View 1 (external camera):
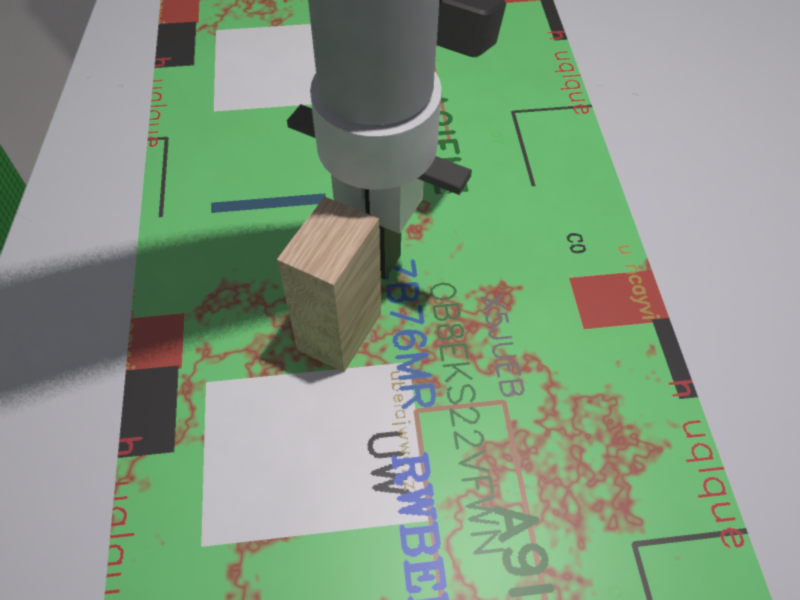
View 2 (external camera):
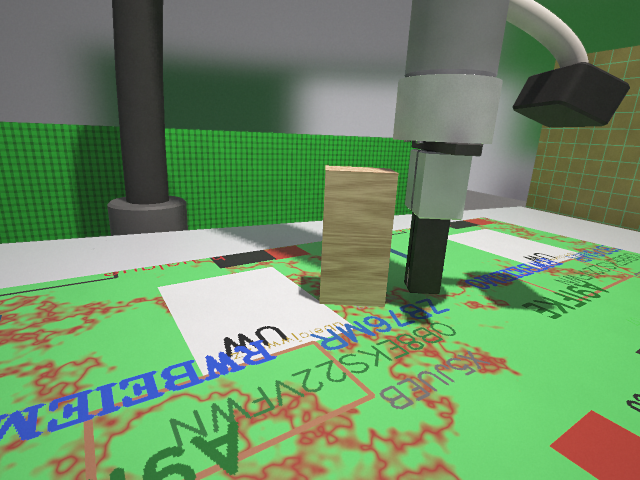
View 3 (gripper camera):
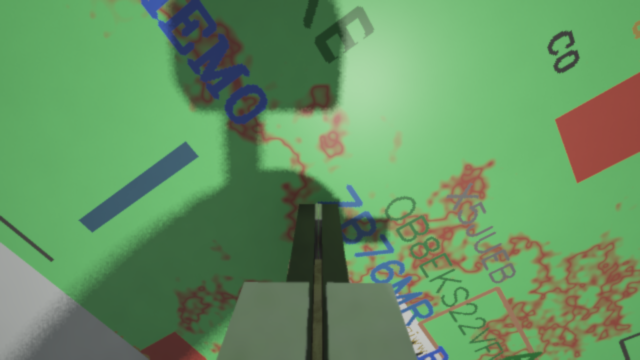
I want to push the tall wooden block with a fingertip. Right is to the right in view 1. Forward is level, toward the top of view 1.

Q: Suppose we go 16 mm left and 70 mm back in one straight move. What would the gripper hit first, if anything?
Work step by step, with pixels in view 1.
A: Path of the gripper's tip: (379, 262) to (349, 364)
Height above the table: 8 mm to 8 mm
After 15 mm, a finger hits the tall wooden block at (324, 196).
Answer: The tall wooden block
